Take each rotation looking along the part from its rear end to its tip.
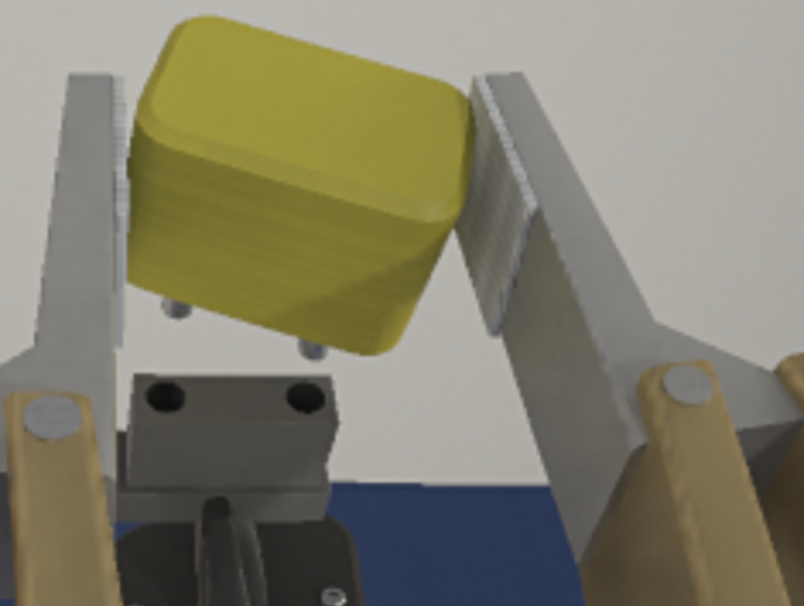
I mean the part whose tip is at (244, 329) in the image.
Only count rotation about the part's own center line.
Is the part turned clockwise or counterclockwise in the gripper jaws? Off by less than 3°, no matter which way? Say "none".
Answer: Clockwise

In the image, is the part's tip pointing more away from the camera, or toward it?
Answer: Away
